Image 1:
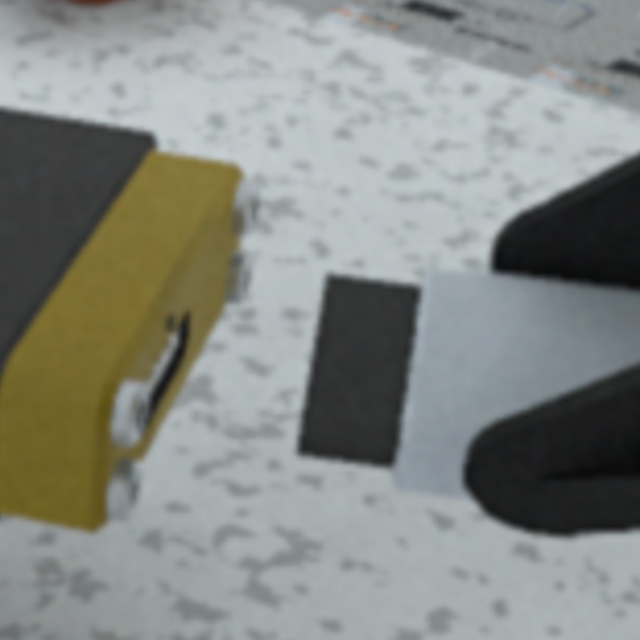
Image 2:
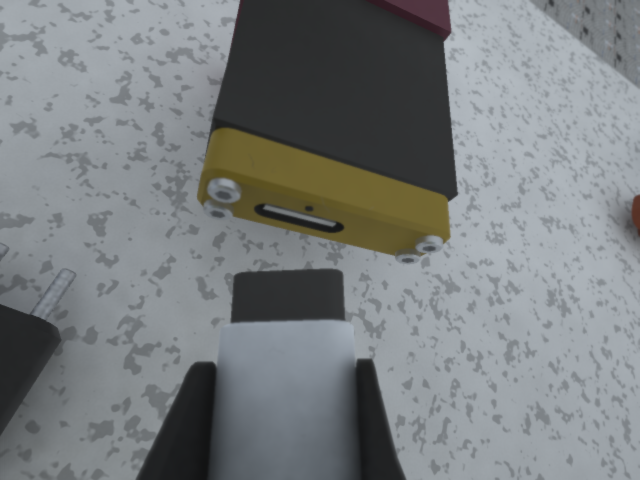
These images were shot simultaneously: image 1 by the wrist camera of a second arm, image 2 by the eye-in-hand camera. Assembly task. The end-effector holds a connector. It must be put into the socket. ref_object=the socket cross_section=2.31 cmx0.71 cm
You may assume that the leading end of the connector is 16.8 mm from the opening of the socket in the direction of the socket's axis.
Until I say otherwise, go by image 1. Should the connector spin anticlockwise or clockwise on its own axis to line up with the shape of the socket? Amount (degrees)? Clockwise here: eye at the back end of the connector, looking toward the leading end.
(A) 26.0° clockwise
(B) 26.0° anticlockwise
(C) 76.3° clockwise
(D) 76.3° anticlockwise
A
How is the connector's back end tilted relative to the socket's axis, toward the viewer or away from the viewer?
Away
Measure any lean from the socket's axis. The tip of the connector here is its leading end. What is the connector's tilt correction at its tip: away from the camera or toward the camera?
The tip needs 5.9° away from the camera.
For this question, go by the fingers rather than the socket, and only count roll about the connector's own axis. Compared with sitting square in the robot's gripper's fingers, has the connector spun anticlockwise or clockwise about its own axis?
Anticlockwise
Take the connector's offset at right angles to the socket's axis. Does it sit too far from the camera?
No.
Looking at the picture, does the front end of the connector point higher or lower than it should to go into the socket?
lower
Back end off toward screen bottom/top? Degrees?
Toward screen top, 2.6°
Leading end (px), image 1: (311, 363)
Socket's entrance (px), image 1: (164, 373)
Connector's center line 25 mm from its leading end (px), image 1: (544, 395)
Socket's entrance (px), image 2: (300, 219)
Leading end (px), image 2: (288, 274)
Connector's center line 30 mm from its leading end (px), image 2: (286, 438)
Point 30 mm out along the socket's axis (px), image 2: (285, 345)
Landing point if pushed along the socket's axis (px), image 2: (296, 204)
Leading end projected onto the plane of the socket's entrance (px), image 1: (161, 335)
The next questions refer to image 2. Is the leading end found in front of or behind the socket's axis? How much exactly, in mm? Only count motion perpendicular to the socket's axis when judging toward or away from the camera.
In front, 7 mm
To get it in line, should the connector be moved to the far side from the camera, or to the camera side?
To the far side from the camera, 7 mm.
